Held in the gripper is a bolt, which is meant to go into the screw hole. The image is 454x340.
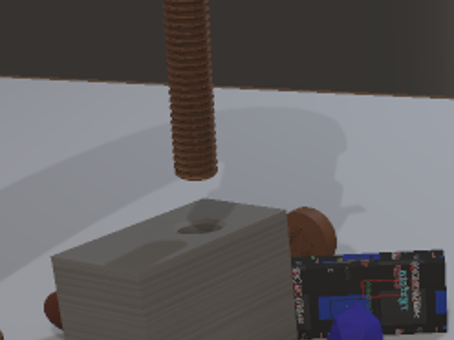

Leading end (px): (196, 172)
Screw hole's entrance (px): (199, 226)
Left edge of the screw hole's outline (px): (176, 228)
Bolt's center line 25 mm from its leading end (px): (192, 119)
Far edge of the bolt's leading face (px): (195, 164)
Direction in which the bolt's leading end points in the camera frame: [-0.04, 0.81, 0.58]
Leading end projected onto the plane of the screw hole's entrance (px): (202, 230)
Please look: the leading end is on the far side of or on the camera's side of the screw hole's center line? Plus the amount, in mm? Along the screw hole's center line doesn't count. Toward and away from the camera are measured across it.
Unclear from this view: somewhere between 14.0 mm to the camera's side and 1.0 mm to the camera's side. I'd look again from closer, or from another side.
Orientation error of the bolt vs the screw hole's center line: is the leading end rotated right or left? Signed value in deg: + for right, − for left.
-3
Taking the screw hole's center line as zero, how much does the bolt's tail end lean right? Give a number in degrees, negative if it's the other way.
3
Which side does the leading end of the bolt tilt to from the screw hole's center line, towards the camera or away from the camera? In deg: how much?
10° away
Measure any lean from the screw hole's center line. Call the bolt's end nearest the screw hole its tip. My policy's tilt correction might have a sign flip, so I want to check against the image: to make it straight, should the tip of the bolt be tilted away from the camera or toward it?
The tip should be tilted toward the camera.
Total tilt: 11°
